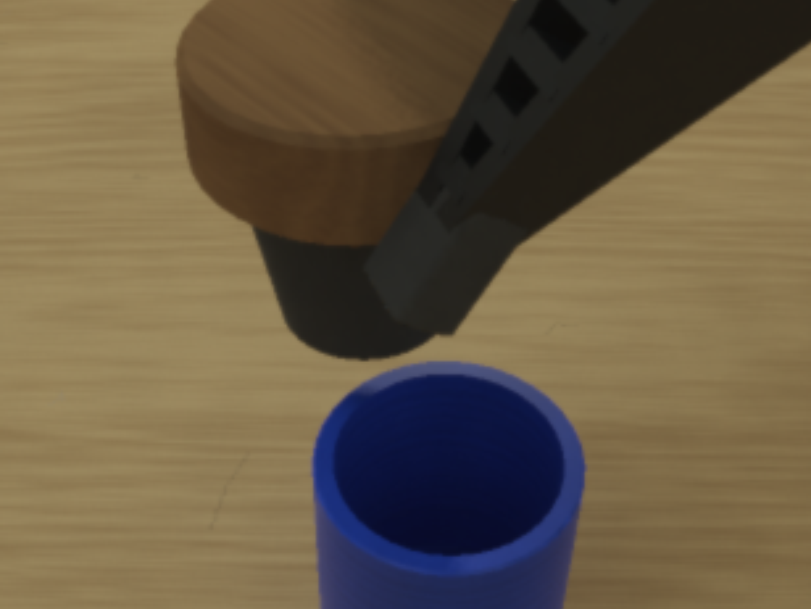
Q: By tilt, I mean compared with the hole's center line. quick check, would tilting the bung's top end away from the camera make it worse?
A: yes
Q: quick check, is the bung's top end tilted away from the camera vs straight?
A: yes
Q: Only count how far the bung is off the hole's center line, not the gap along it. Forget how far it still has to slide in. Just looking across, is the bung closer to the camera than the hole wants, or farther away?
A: farther away
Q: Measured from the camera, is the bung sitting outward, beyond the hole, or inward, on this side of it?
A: Outward
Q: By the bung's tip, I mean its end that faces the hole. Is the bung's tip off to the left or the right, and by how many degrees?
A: The right, 1.5°
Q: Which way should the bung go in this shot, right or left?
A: It should go right.
